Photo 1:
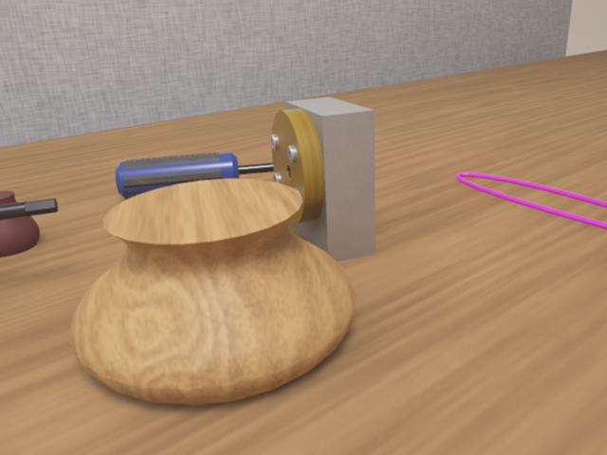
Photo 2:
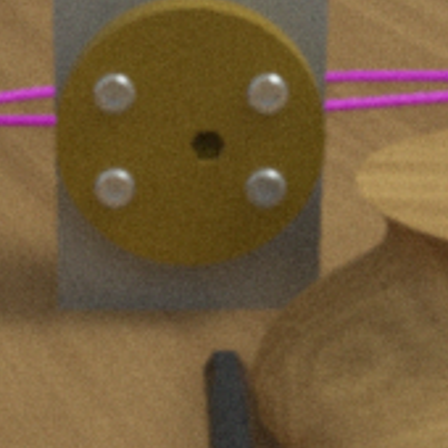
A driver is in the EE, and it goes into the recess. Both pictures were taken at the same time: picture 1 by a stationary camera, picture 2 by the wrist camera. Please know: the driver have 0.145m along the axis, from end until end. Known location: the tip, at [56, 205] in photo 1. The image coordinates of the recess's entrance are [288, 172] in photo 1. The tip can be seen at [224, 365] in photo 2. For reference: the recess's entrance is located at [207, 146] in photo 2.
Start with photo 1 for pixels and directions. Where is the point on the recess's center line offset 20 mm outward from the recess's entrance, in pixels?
[240, 179]
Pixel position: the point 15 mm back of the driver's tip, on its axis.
[11, 211]
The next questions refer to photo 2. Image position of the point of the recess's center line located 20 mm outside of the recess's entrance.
[210, 186]
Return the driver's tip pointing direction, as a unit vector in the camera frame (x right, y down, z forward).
[-0.01, -0.34, 0.94]
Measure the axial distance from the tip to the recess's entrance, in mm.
87 mm
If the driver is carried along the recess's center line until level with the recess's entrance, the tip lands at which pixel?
[207, 146]
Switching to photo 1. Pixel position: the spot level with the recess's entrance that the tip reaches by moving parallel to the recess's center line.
[288, 172]
